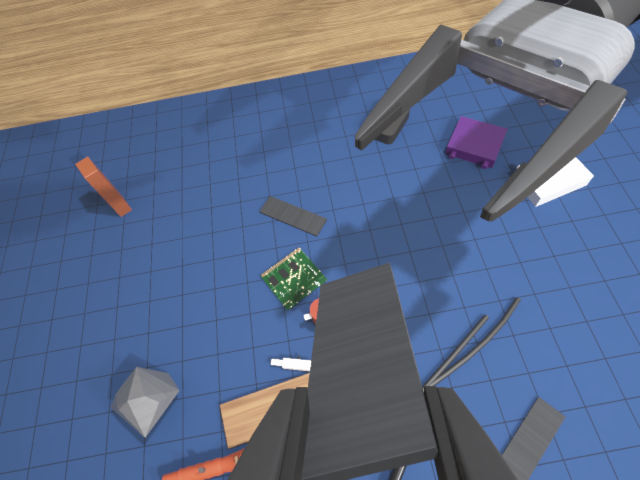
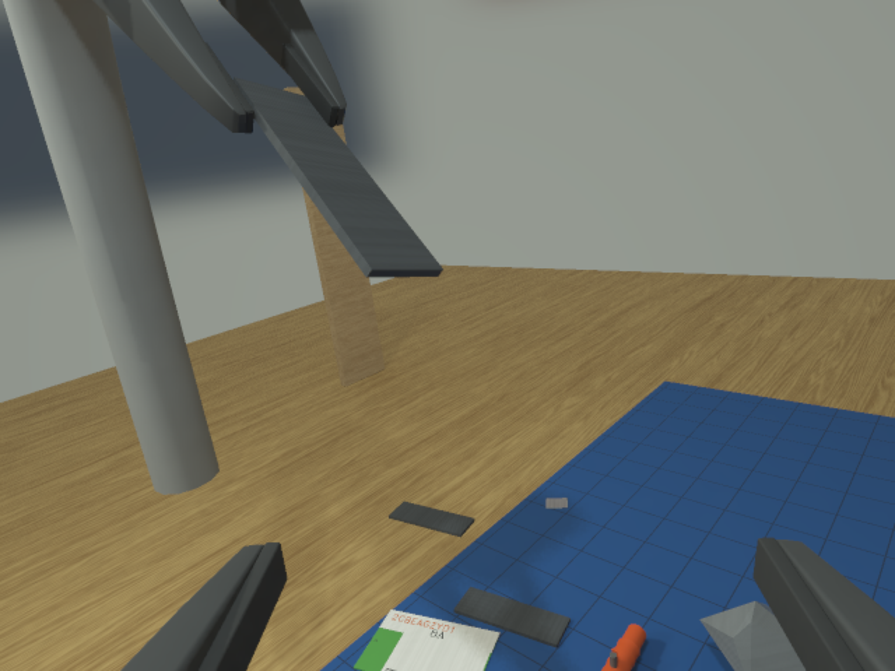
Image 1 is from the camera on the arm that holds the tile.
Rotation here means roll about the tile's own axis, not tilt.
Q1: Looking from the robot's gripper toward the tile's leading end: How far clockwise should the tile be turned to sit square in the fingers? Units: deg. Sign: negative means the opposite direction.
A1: 17
